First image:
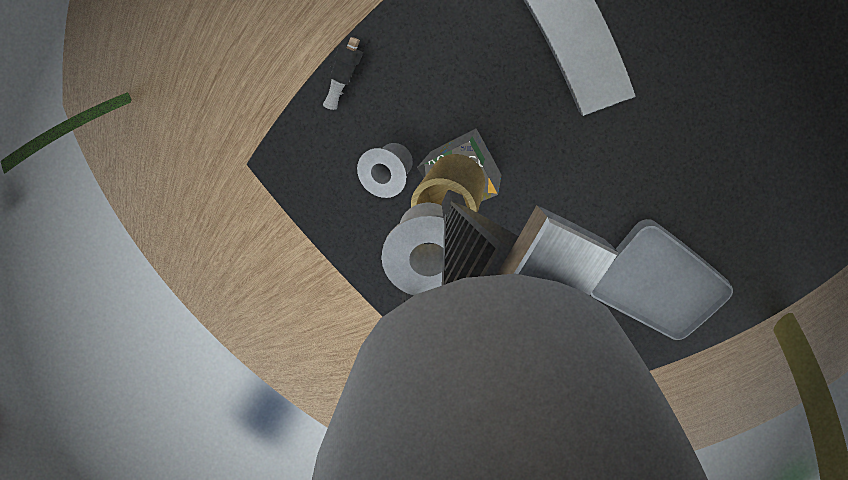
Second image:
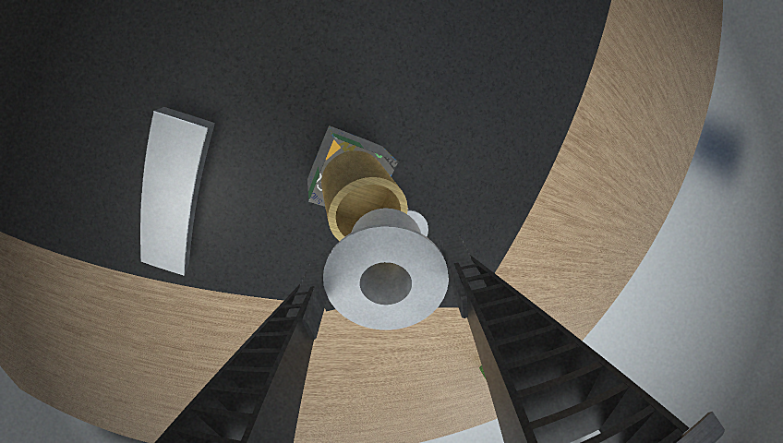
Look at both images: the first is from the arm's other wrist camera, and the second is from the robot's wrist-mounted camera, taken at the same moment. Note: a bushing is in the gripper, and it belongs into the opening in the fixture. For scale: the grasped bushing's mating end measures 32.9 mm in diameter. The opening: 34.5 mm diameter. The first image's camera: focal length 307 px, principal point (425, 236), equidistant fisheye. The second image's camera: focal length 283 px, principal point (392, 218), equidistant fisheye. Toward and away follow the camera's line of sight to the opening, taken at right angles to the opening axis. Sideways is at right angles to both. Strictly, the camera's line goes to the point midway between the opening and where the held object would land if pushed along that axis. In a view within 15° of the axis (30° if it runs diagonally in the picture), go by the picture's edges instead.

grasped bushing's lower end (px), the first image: (428, 229)
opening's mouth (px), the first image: (442, 209)
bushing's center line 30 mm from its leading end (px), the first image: (428, 256)
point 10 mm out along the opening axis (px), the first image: (439, 217)
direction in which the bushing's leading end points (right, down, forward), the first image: [0.00, -0.44, 0.90]
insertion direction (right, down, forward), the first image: [0.28, -0.55, 0.79]
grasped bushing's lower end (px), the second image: (386, 242)
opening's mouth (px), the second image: (368, 215)
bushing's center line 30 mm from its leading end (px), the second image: (385, 279)
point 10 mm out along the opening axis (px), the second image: (373, 225)
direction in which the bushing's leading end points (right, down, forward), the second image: [-0.02, -0.37, 0.93]
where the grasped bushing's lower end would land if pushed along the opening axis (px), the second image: (374, 218)
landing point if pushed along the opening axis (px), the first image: (438, 210)
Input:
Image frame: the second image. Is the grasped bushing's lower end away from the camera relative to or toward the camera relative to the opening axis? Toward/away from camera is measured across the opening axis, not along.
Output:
away
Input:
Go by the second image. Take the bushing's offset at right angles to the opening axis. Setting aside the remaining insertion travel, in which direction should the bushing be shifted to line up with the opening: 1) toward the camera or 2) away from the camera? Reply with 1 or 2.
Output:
1
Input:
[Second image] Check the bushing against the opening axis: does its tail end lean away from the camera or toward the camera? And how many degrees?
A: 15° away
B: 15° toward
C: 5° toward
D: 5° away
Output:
B
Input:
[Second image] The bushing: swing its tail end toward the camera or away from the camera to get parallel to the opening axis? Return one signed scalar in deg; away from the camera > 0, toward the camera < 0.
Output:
15
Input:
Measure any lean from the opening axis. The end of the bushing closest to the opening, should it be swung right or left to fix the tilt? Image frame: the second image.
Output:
It should be swung left.
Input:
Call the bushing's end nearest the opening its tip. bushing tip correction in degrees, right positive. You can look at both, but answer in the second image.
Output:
-12
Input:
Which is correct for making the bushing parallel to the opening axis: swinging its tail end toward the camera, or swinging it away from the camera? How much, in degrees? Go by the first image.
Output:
away, 14°
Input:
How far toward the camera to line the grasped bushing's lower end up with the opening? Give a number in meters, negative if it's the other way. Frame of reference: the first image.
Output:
0.002
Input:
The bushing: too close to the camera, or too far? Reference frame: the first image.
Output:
Too far
